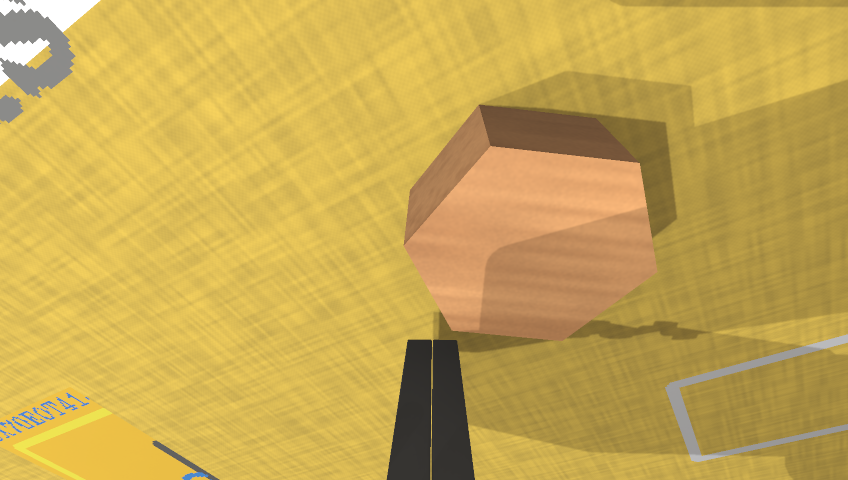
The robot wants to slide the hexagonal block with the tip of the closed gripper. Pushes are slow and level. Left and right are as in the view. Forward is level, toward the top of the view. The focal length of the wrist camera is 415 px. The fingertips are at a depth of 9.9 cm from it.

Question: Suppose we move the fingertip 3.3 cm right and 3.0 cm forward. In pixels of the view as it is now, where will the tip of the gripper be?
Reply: (600, 270)

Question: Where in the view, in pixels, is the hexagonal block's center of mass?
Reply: (522, 227)

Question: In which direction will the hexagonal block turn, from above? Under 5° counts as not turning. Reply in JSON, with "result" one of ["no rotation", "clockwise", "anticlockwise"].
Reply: {"result": "anticlockwise"}
